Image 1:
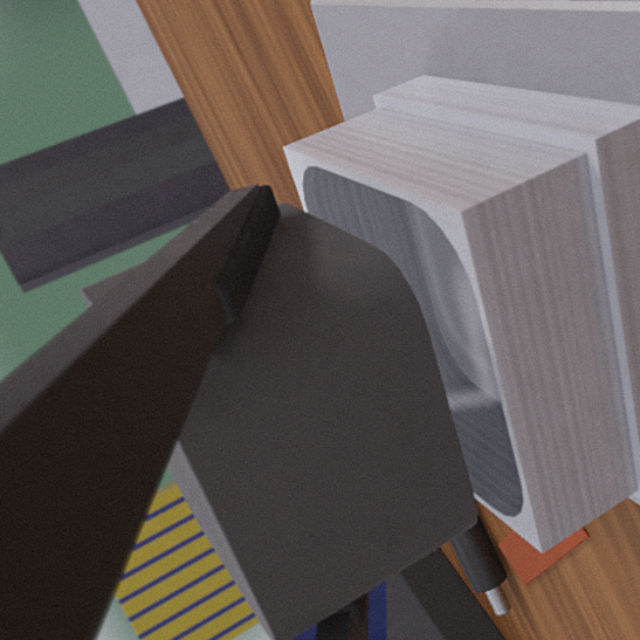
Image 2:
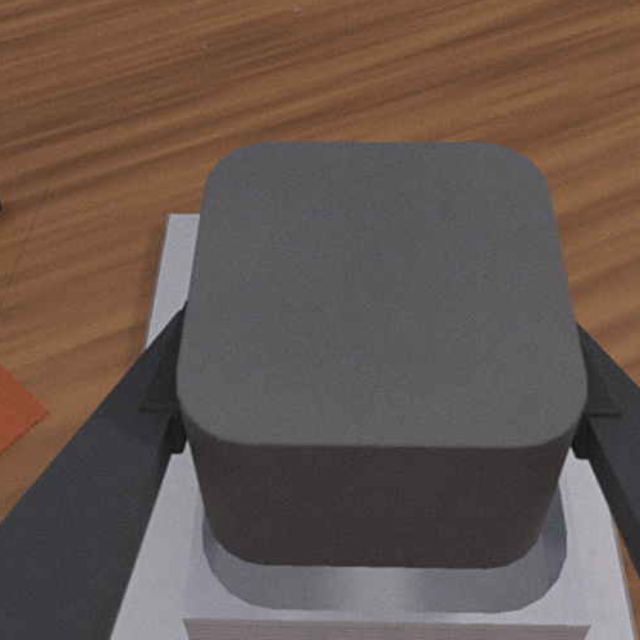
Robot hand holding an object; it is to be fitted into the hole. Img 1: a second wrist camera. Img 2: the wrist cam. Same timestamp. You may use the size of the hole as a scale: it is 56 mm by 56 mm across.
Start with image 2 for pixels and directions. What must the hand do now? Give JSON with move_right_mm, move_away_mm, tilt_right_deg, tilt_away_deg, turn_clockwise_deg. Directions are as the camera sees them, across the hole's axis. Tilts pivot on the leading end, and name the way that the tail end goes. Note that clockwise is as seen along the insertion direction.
{"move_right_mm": 1.6, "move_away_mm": -1.0, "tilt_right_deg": 0, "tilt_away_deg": 0, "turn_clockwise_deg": 0}
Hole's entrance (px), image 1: [405, 339]
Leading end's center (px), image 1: [373, 361]
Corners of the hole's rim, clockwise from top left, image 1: [288, 155], [457, 219], [535, 543], [374, 410]
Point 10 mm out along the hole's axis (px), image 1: [354, 365]
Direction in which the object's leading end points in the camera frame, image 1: [0.83, -0.45, 0.34]
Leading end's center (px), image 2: [372, 408]
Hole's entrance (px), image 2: [381, 433]
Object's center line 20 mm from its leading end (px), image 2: [375, 338]
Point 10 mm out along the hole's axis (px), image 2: [382, 402]
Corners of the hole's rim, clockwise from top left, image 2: [228, 294], [529, 297], [580, 615], [192, 608]
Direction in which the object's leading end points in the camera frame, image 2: [0.02, 0.71, 0.70]
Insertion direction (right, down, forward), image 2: [0.02, 0.71, 0.71]
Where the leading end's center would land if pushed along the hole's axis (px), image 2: [371, 427]
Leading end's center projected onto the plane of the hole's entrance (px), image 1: [404, 344]
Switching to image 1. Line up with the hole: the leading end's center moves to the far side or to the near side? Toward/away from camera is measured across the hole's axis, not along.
Near side
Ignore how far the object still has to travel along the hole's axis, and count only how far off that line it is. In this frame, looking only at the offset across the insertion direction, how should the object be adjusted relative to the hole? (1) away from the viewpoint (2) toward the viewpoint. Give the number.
2
